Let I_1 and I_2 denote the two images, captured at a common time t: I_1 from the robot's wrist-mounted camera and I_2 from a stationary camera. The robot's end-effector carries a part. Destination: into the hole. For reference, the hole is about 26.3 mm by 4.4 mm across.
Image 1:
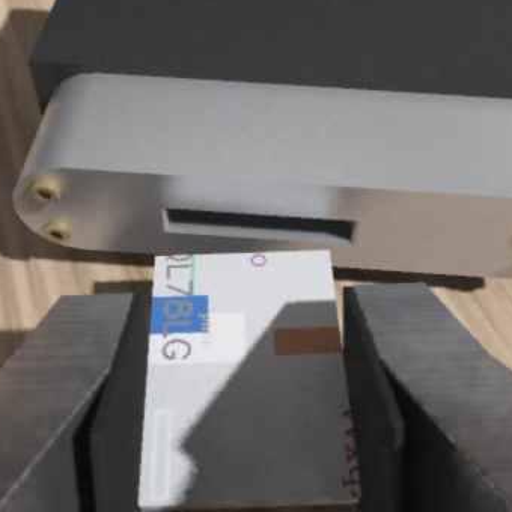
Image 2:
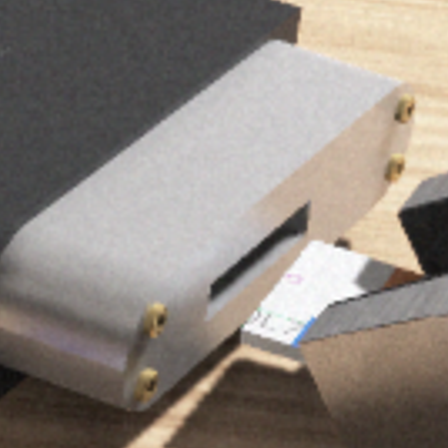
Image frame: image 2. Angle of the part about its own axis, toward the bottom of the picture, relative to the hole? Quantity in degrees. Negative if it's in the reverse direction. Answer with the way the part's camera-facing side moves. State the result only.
2

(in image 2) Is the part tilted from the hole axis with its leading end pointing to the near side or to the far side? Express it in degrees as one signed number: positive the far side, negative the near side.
-6

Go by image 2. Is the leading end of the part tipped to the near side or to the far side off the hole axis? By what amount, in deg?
6 degrees to the near side

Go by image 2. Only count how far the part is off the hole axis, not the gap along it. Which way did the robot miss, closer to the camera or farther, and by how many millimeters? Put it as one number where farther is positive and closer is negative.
-1 mm

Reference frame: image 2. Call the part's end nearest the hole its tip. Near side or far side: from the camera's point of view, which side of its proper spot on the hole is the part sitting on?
Near side
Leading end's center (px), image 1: (242, 256)
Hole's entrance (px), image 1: (259, 226)
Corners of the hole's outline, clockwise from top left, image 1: (165, 210), (355, 223), (351, 242), (167, 229)
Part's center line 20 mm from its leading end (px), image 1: (246, 396)
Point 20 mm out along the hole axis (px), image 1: (250, 358)
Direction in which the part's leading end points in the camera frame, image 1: [-0.03, -0.74, 0.67]
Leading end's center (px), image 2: (276, 290)
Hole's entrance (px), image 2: (260, 258)
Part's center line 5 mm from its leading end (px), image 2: (313, 301)
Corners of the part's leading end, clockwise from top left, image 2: (312, 239), (309, 253), (238, 342), (240, 328)
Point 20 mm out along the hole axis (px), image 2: (403, 308)
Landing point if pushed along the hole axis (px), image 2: (249, 280)
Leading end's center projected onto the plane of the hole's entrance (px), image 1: (244, 235)

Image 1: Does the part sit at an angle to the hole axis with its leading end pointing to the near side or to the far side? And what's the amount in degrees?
2 degrees to the near side
